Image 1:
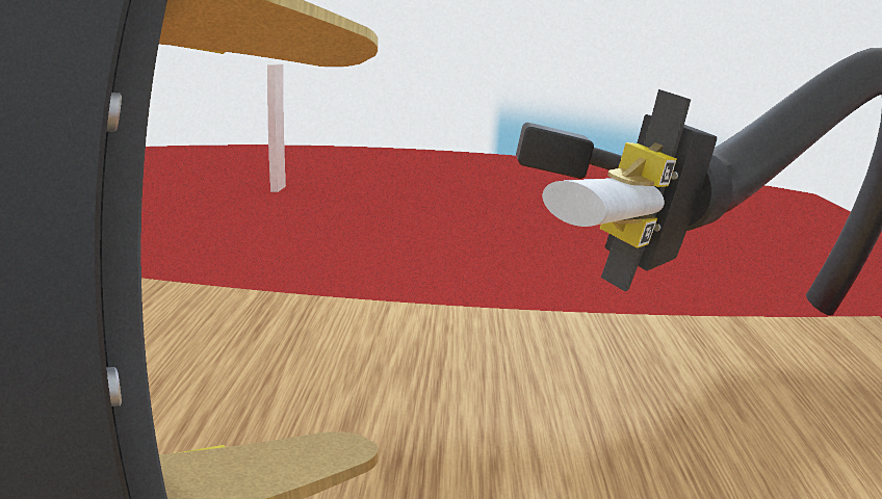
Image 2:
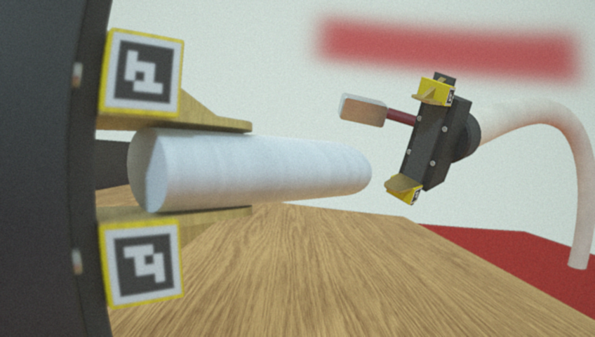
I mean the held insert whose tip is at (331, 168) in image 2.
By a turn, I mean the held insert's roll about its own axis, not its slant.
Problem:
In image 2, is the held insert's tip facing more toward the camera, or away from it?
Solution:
away

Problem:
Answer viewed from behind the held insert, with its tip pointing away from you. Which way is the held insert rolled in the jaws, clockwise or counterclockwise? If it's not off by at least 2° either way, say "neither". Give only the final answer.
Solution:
clockwise

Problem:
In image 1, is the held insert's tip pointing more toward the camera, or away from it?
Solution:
toward
